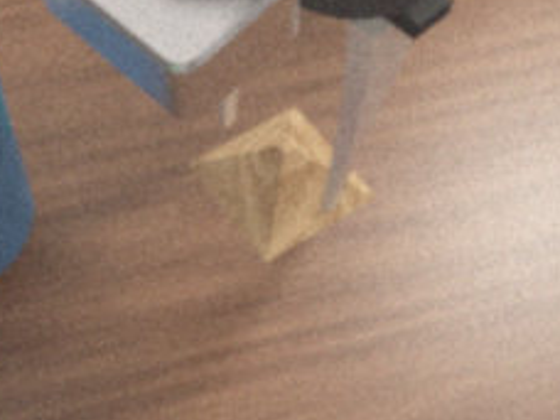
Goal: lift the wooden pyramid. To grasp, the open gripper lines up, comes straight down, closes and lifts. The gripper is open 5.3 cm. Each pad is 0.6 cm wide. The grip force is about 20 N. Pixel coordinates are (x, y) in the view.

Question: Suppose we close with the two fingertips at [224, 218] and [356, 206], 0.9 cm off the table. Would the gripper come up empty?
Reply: Yes.
